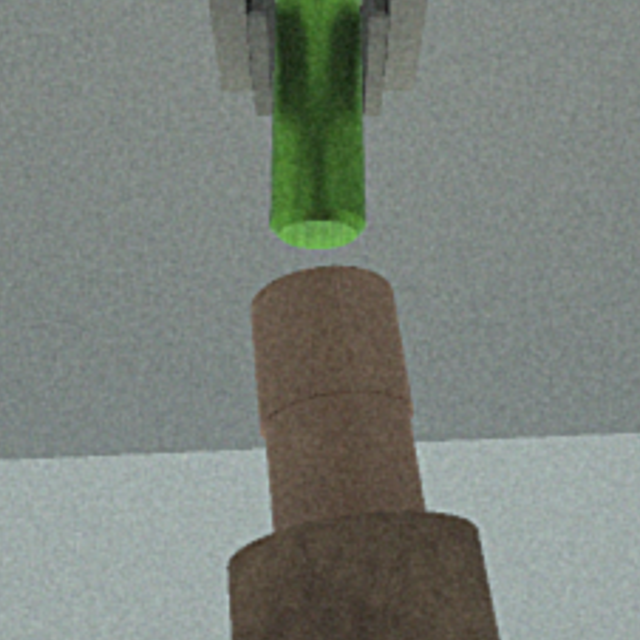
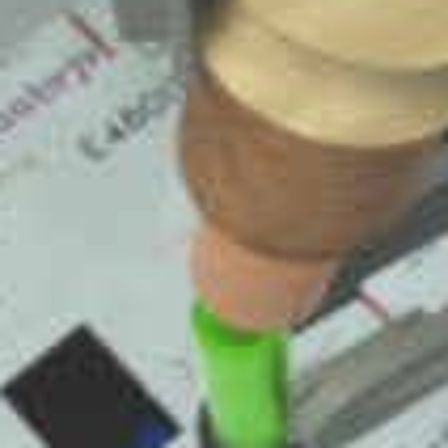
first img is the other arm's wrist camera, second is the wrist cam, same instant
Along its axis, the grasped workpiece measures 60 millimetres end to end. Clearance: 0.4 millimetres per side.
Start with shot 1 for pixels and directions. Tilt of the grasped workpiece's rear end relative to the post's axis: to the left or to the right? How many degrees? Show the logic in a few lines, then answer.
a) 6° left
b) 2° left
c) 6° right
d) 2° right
Leading end at [321, 299]
20 mm back along its center line: [346, 496]
If it were straight, that would be at [322, 506]
The difference has a component of 24.2 px to the right
At about 10.77 px/mm, that's 24.2 / 10.77 = 2.2 mm
Its rear end leans asin(2.2 / 20) = 6° that way, so its leading end points to the left
Answer: c
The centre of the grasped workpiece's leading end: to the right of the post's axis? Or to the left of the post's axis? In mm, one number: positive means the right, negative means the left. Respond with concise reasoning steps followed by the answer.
Leading end at [321, 299], post at [317, 235]
Gap along the axis ≈ 8.2 mm
Pushed straight on, it lands at [321, 225]
Its miss has a component of 3.7 px to the right
Scale that way ≈ 9.23 px/mm
Offset = 3.7 / 9.23 = 0.4 mm
Answer: +0.4
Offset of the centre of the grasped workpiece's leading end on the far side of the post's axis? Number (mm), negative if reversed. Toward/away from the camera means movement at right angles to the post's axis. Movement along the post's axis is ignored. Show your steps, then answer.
Shot 1: leading end at [321, 299], post at [317, 235]
Shot 2: leading end at [259, 266], post at [238, 310]
Let g be the gap along the axis, d the offset away from shot 1's camera, and s the offset to the right in shot 1
s ≈ 0.4 mm
In shot 1 it looks 6.6 mm out along the axis: 0.93 g + 0.36 d = 6.6
In shot 2 it looks 2.8 mm across the axis (right is positive): -0.92 d + 0.4 s = 2.8
Solving: g = 8.2 mm, d = -2.9 mm
Answer: -2.9
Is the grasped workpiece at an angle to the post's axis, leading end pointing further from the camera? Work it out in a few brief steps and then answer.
If it were straight, the grasped workpiece would be seen about 72° from end-on
It's seen about 63° from end-on
Its rear end leans 72 - 63 = 9° nearer to the camera, so its leading end points further from the camera
Answer: yes
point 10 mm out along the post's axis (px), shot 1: [317, 325]
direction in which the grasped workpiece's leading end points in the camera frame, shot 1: [-0.12, -0.78, 0.62]
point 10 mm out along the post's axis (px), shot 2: [232, 270]
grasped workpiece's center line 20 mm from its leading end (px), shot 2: [290, 175]
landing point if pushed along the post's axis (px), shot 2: [263, 299]
